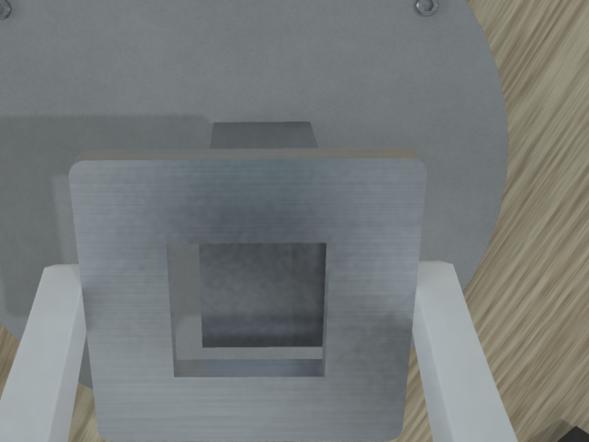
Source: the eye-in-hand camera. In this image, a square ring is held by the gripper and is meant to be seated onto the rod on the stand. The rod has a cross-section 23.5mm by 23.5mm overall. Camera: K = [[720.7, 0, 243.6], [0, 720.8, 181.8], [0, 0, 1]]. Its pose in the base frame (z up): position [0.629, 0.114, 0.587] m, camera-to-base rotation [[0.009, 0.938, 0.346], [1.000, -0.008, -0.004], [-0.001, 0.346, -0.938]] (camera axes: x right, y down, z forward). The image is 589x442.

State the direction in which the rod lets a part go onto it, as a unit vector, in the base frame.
[0.00, 0.00, -1.00]

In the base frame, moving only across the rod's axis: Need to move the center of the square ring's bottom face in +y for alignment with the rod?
yes

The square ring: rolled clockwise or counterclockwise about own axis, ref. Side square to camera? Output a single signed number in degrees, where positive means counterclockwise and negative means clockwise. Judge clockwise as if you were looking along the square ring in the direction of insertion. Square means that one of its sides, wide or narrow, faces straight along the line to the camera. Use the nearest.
1

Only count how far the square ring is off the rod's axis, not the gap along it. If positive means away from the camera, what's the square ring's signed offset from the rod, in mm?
-0.9 mm

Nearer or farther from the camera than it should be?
nearer

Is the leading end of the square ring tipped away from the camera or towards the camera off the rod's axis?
towards

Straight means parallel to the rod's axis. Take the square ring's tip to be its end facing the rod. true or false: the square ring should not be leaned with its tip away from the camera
false

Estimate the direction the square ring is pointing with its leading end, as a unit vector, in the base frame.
[-0.05, 0.01, -1.00]

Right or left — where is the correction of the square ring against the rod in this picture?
Right

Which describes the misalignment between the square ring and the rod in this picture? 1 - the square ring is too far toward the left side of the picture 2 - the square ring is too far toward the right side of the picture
1

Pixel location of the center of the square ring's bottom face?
(248, 296)

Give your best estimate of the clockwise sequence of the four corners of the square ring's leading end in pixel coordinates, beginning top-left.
(74, 149), (421, 146), (396, 421), (104, 422)

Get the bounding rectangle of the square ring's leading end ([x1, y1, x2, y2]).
[74, 146, 421, 422]

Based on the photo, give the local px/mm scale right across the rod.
5.9

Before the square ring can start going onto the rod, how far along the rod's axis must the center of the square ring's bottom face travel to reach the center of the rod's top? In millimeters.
4.6 mm

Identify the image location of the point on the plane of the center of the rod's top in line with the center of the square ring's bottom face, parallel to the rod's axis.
(248, 283)
